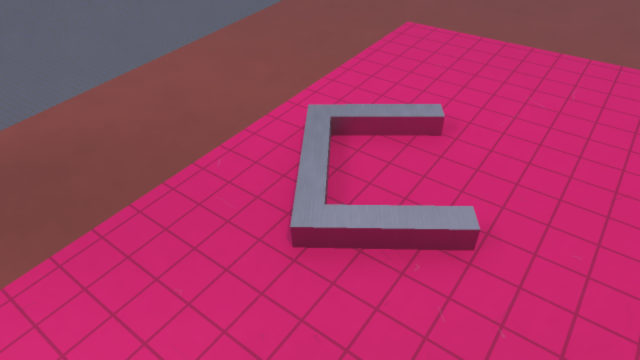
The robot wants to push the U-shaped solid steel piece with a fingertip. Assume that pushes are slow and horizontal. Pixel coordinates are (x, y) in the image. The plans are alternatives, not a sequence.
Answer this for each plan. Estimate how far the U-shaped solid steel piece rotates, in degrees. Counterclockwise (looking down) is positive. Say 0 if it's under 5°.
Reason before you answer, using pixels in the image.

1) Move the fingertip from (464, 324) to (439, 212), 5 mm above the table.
Center of mass: (357, 165)
Looking along the push, its line passes 49 mm right of the center of mass.
Pushing on the right turns it counterclockwise.
Answer: 13

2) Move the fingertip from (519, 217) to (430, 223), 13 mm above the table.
Center of mass: (357, 165)
Looking along the push, its line passes 62 mm left of the center of mass.
Pushing on the left turns it clockwise.
Answer: -11
